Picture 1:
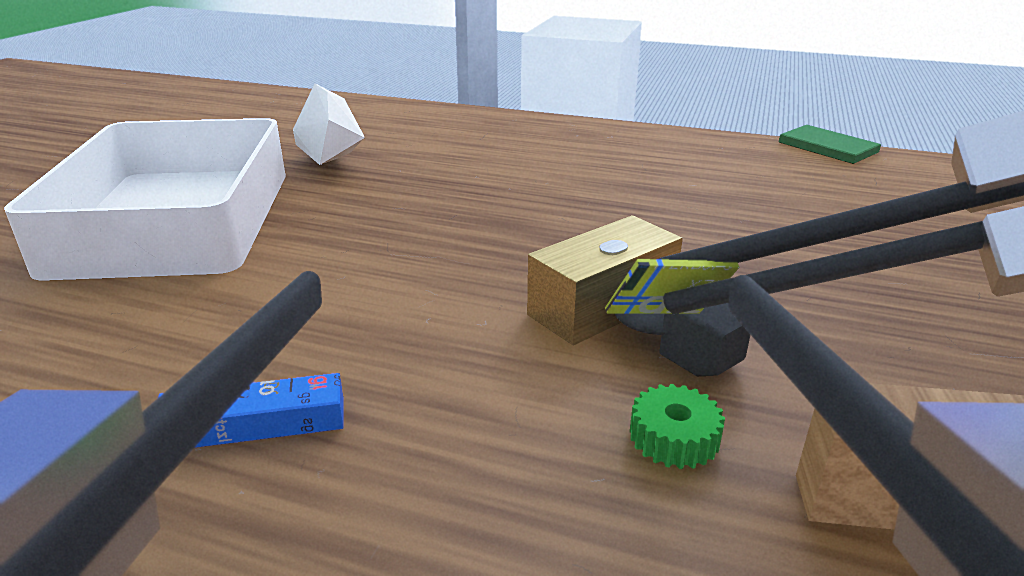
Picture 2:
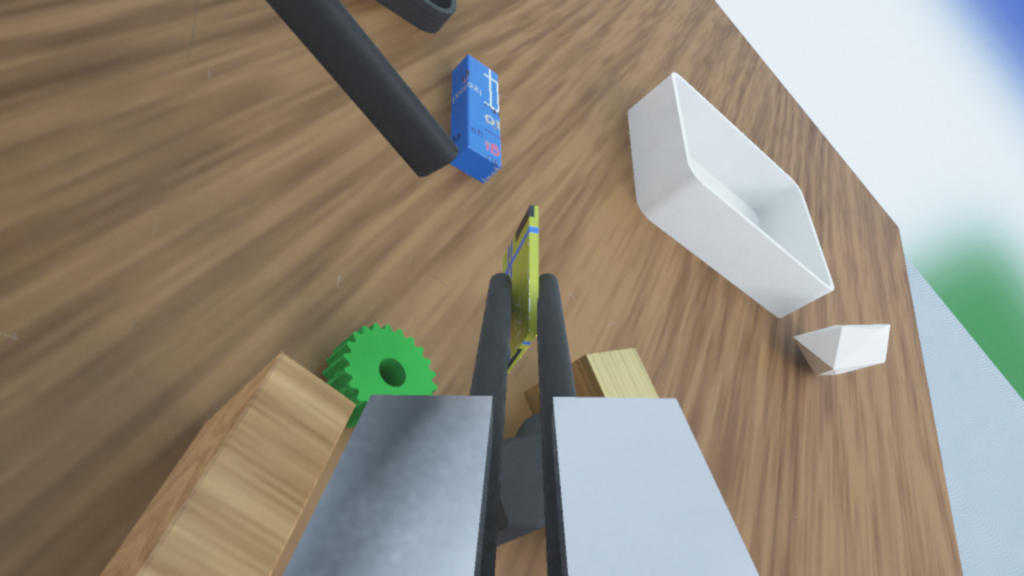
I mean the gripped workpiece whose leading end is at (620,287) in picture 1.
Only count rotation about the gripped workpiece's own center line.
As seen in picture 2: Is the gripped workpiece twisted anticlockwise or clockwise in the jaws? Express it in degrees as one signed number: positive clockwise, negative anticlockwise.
+15.6

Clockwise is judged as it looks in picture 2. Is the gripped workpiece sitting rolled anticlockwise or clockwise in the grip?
clockwise

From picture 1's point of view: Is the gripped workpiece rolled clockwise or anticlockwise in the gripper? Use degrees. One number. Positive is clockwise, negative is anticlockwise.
-15.6

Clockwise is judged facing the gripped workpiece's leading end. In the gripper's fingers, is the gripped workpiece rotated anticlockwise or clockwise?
anticlockwise

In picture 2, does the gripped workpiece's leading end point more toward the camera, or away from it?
away
